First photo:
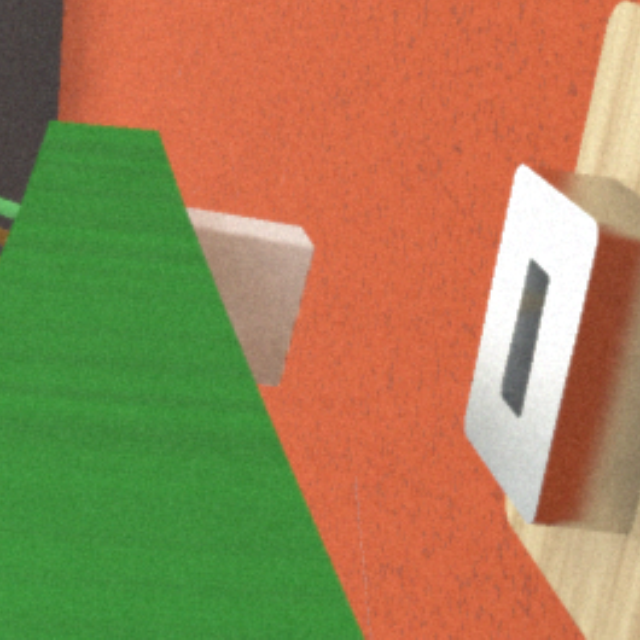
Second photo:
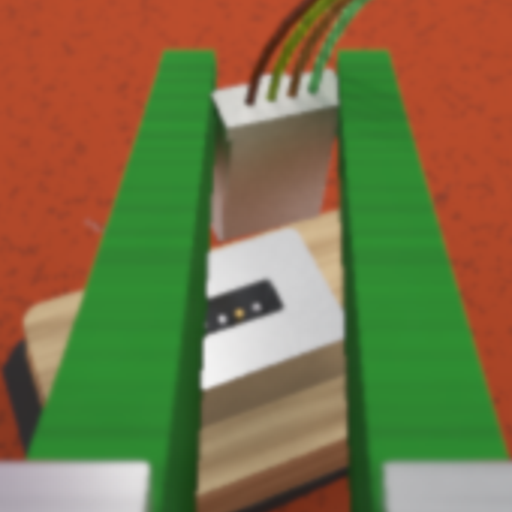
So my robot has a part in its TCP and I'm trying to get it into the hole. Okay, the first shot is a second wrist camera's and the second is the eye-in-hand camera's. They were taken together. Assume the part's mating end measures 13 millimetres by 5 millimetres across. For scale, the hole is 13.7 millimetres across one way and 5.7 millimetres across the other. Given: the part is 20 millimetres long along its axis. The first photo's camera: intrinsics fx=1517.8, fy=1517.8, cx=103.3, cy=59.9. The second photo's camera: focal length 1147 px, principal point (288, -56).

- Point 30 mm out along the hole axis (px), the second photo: (236, 150)
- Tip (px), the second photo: (262, 215)
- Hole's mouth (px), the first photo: (524, 336)
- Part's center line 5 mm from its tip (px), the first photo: (235, 297)
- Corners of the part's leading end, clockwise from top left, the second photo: (204, 211), (304, 188), (320, 218), (218, 243)
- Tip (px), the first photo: (292, 307)
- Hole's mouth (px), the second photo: (231, 308)
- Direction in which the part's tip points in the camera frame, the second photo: [-0.12, 0.80, 0.59]
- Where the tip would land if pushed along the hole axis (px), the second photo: (256, 331)
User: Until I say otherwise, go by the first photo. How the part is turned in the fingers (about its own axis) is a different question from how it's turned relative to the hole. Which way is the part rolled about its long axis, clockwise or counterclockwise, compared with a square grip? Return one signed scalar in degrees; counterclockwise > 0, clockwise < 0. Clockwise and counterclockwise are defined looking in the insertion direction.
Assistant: 22.3
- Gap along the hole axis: 22.7 mm
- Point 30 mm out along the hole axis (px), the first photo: (197, 297)
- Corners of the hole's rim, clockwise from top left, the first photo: (529, 254), (552, 275), (520, 421), (499, 394)
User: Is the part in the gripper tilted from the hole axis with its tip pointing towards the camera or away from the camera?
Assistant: Away
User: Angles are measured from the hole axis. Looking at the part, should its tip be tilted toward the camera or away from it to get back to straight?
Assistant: toward
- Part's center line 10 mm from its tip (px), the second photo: (271, 157)
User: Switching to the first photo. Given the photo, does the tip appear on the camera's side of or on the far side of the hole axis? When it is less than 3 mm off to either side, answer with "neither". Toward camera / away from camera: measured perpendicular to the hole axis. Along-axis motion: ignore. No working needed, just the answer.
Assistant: Camera's side
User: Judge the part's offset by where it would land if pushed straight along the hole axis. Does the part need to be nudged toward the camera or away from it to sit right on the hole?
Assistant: Away from it
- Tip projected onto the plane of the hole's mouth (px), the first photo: (546, 337)
